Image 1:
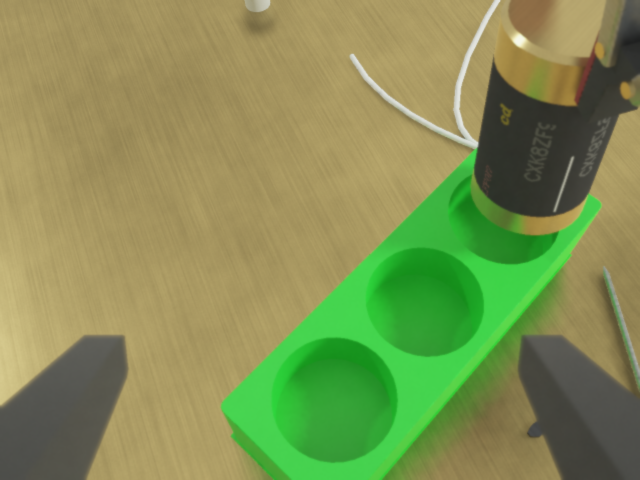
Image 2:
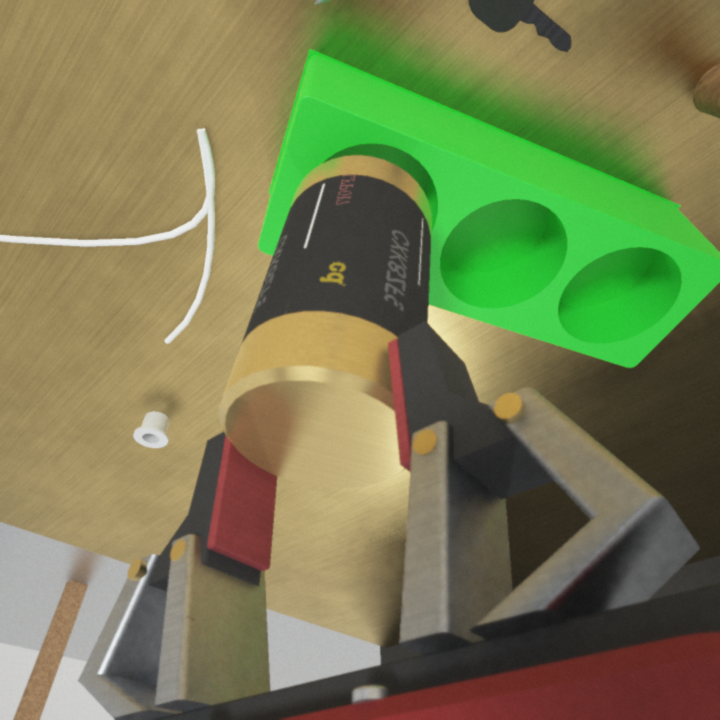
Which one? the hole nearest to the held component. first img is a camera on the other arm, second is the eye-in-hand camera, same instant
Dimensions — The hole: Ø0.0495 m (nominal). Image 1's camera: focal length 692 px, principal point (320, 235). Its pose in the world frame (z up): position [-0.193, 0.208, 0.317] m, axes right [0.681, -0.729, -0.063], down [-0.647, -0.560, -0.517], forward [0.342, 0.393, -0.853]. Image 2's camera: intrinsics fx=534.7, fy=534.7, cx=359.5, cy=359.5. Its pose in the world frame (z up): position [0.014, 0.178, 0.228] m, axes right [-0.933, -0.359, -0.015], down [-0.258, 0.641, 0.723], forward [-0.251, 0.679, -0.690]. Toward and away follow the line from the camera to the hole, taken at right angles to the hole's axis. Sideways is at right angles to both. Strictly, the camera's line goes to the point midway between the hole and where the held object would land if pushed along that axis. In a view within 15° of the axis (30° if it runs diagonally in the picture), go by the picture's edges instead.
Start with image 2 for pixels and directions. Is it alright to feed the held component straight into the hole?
Not yet. Tilt the held component's tail end 7 degrees right and 5 degrees towards the camera, pivoting on its leading end. Shift the held component 3 mm right and 5 mm away from the camera. Then slide it straight in.
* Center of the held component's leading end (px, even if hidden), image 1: (526, 193)
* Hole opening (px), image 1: (503, 214)
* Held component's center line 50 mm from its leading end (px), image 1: (550, 105)
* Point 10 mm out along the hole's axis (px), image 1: (508, 203)
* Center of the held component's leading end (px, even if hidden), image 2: (361, 218)
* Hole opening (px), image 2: (370, 211)
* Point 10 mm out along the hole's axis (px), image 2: (371, 224)
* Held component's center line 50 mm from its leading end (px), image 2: (342, 320)
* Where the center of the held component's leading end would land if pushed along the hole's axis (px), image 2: (361, 197)
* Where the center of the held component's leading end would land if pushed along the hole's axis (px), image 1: (517, 212)
